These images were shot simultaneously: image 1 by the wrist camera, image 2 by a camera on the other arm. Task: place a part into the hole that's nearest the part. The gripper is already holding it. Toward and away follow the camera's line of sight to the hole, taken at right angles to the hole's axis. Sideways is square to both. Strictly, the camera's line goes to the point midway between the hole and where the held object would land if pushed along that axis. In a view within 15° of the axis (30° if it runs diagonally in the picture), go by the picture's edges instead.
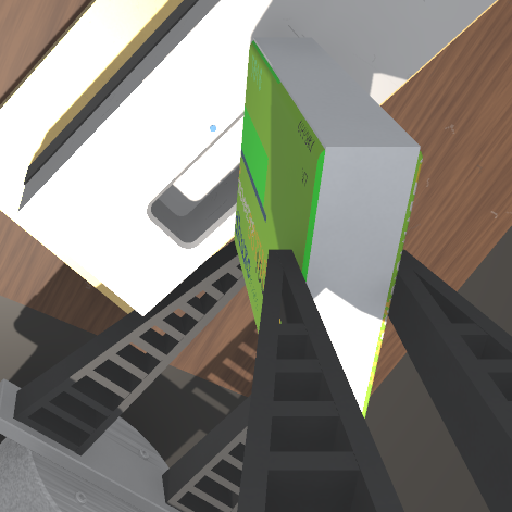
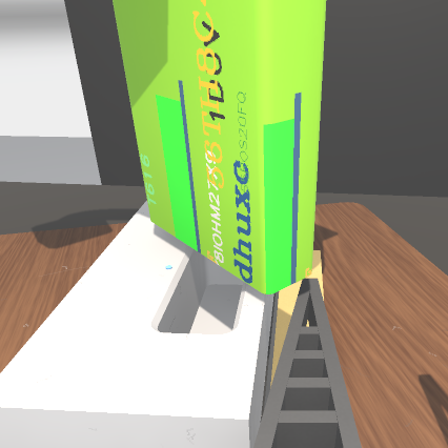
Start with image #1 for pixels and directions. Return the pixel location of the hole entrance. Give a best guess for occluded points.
(243, 159)
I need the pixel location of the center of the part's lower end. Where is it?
(271, 149)
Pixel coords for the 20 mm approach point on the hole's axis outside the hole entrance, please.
(256, 182)
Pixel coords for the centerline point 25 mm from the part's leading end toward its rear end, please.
(286, 182)
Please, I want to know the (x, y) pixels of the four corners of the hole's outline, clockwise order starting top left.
(146, 210), (306, 57), (347, 104), (188, 248)
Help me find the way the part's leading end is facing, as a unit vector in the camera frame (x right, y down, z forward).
[0.00, -0.52, 0.85]
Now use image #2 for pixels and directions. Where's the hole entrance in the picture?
(213, 268)
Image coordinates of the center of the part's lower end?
(222, 243)
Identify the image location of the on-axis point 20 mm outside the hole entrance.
(208, 204)
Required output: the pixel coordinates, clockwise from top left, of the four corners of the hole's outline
(202, 227), (254, 227), (230, 331), (153, 329)
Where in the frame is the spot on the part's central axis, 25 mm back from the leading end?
(216, 162)
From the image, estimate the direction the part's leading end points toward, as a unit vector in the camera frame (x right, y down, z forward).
[0.03, 0.81, 0.58]
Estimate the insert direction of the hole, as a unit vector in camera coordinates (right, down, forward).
[0.02, 0.85, 0.53]
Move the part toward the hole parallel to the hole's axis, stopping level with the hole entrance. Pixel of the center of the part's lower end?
(223, 257)
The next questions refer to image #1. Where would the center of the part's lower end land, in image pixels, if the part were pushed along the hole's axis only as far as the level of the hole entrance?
(268, 144)
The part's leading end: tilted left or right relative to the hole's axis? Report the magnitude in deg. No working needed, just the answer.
Right, 3°
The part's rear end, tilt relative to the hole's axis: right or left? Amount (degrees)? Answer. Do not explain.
Left, 3°
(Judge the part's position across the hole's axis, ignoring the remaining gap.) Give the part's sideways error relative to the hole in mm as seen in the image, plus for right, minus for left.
+8.2 mm
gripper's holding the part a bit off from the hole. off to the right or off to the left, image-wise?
to the right
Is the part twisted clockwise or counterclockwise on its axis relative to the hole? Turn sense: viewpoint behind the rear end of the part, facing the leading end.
Counterclockwise
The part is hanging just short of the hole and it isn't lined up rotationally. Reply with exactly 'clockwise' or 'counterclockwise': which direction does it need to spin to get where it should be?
clockwise
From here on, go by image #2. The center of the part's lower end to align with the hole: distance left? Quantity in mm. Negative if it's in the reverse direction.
+3.3
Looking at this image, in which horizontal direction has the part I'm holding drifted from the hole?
To the right.
